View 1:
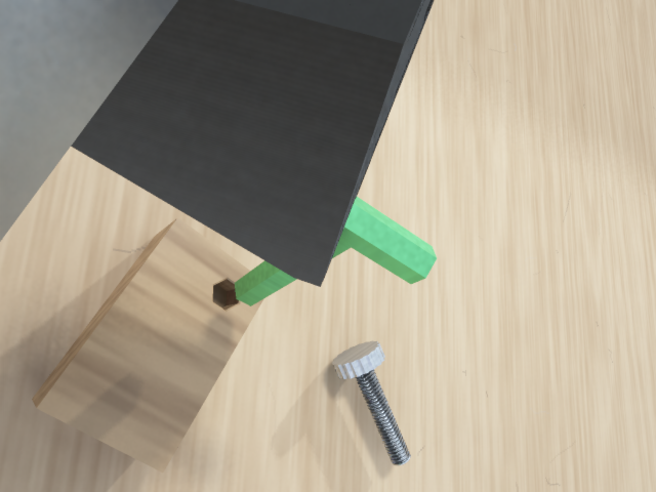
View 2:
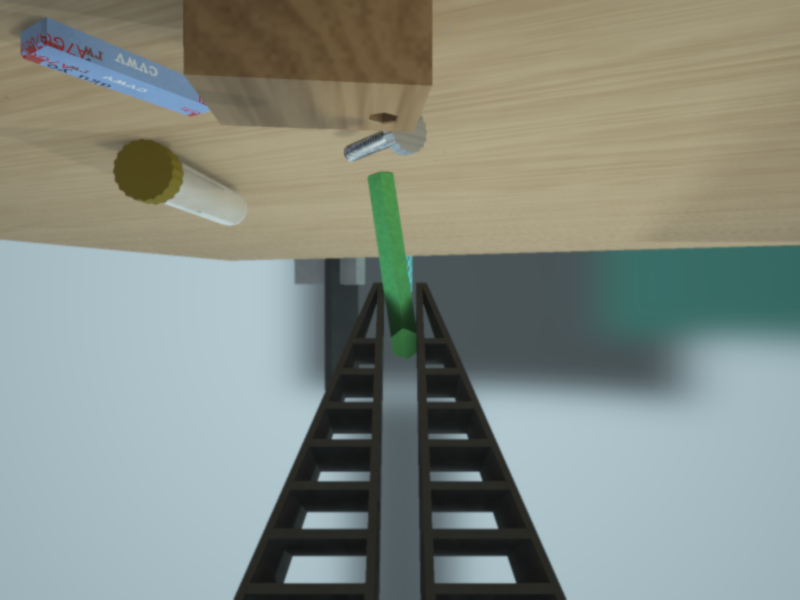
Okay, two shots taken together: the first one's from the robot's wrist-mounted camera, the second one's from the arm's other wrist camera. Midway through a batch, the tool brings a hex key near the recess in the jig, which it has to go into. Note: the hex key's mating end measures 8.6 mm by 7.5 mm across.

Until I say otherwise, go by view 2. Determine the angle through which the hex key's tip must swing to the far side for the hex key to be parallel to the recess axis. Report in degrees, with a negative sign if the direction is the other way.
-4
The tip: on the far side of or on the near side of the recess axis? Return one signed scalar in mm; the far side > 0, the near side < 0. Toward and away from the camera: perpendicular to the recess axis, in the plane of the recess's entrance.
-0.1
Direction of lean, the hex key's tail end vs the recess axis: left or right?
Right
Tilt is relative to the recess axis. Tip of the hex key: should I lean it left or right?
Right.
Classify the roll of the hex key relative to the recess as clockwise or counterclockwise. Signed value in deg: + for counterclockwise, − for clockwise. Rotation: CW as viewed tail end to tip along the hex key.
6
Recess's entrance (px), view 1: (226, 294)
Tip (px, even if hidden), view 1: (247, 290)
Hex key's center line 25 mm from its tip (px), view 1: (293, 261)
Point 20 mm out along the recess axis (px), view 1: (255, 286)
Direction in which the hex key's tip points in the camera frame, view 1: [-0.53, 0.33, 0.78]
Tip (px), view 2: (380, 175)
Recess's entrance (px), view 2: (383, 118)
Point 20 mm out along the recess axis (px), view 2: (383, 188)
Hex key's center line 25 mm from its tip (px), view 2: (393, 261)
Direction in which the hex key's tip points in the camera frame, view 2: [-0.15, -0.99, 0.06]
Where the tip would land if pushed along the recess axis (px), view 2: (380, 118)
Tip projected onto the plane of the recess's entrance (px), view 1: (225, 296)
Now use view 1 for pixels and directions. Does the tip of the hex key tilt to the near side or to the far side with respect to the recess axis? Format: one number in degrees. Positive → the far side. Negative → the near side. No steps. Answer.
-3
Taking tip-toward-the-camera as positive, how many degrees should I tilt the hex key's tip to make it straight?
-3 degrees
